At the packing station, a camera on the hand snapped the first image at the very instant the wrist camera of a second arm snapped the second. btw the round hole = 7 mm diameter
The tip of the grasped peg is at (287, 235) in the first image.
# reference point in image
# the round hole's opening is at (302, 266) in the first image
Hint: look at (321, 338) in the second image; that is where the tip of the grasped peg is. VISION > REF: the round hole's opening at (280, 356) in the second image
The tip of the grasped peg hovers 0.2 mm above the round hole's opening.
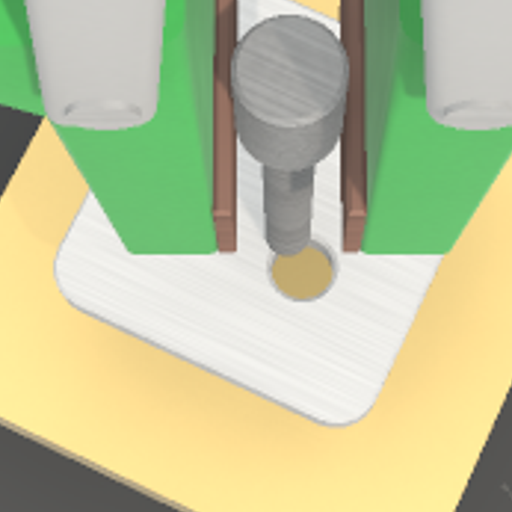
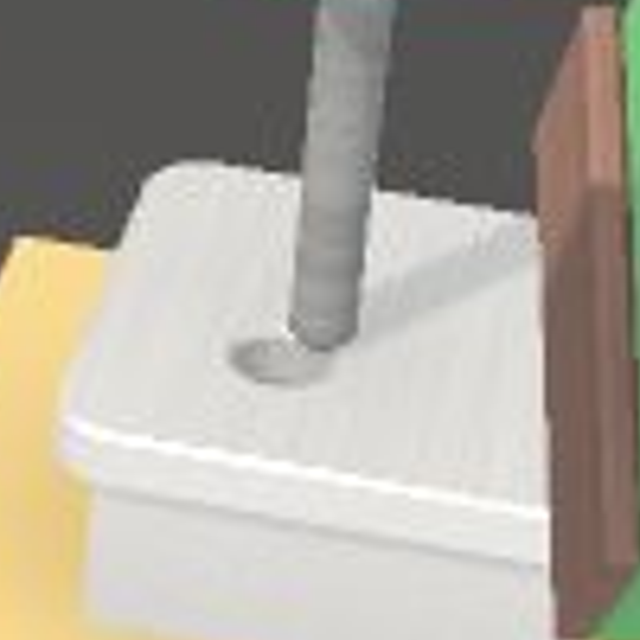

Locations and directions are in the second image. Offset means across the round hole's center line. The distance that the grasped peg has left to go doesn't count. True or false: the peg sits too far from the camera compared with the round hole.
True

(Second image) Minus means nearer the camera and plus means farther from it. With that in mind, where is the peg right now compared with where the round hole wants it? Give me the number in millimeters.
+3 mm

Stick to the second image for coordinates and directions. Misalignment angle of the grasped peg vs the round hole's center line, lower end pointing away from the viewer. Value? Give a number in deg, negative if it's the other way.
0
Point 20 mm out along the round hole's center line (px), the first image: (304, 219)
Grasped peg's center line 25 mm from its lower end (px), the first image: (288, 175)
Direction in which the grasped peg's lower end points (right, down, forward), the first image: [0.00, 0.23, 0.97]
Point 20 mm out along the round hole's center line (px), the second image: (308, 116)
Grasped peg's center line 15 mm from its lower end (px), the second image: (339, 161)
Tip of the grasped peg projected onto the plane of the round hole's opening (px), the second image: (321, 340)
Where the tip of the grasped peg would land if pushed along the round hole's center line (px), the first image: (287, 236)

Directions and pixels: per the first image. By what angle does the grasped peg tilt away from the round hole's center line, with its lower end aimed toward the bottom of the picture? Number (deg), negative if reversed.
-1
